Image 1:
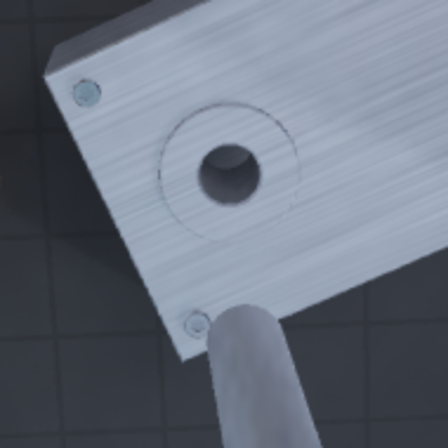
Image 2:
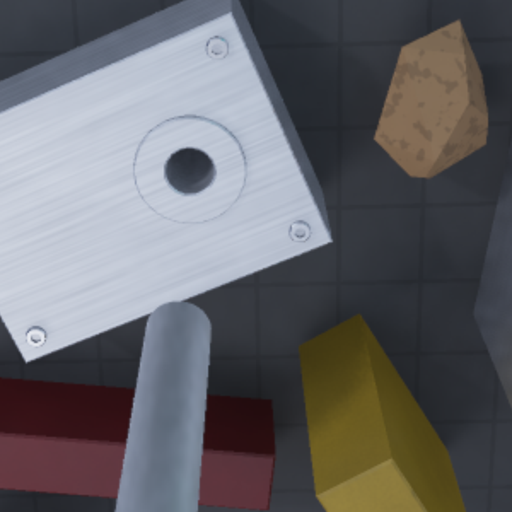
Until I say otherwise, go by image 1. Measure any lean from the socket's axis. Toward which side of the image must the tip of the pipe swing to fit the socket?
Right
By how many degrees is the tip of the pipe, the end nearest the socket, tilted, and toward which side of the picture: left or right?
2° to the left
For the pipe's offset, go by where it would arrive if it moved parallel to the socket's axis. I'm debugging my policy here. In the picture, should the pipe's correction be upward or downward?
Upward
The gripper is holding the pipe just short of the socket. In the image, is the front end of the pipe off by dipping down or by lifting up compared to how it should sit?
down
